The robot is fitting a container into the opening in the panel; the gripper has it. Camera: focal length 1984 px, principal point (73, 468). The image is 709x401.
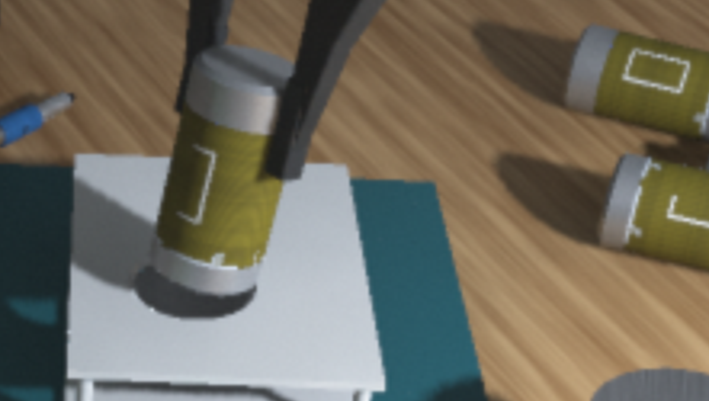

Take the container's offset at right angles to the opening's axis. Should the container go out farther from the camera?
Yes
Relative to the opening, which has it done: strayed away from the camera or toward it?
toward
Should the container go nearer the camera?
No
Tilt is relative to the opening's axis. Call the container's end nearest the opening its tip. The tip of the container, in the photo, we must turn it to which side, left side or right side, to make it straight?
right
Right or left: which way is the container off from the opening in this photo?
It's off to the right.
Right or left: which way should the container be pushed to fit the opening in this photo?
It should be pushed to the left.
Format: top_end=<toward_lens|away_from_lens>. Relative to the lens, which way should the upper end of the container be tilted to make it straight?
top_end=toward_lens
